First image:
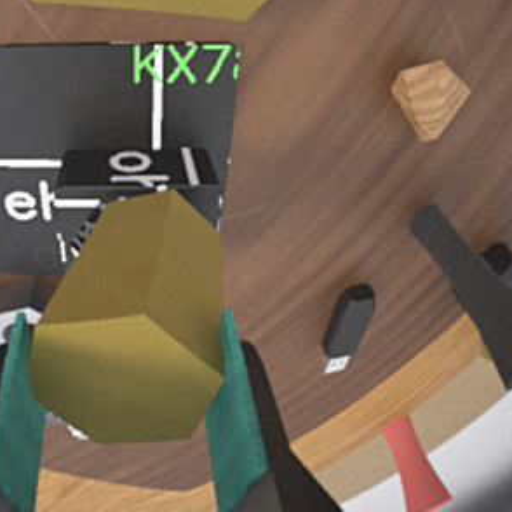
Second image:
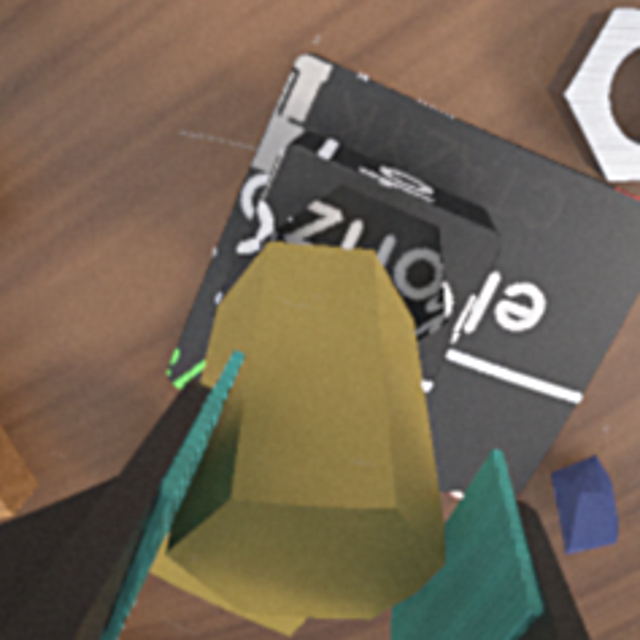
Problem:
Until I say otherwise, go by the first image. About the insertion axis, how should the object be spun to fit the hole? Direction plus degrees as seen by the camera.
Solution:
CW 18°

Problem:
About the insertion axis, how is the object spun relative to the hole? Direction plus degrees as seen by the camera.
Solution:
CCW 18°

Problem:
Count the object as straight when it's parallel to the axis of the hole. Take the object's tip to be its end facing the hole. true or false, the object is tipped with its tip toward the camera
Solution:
false

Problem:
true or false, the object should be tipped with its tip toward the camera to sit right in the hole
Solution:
true

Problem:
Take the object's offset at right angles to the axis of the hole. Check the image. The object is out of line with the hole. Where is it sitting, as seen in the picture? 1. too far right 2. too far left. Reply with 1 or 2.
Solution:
1

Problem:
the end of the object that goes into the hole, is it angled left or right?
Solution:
right

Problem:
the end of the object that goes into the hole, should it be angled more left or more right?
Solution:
left

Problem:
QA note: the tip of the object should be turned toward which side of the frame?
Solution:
Left

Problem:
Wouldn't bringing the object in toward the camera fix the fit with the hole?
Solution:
No

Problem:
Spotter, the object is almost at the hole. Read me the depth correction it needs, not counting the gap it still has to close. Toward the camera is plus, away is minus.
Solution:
-4.1 mm

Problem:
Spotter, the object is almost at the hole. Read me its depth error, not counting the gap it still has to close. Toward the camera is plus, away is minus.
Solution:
+4.1 mm
